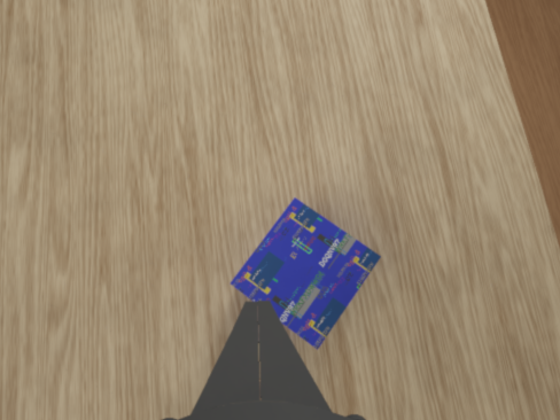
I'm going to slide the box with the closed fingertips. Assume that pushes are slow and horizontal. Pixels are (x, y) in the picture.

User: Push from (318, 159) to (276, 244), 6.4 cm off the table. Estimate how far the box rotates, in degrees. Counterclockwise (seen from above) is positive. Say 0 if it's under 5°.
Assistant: 33
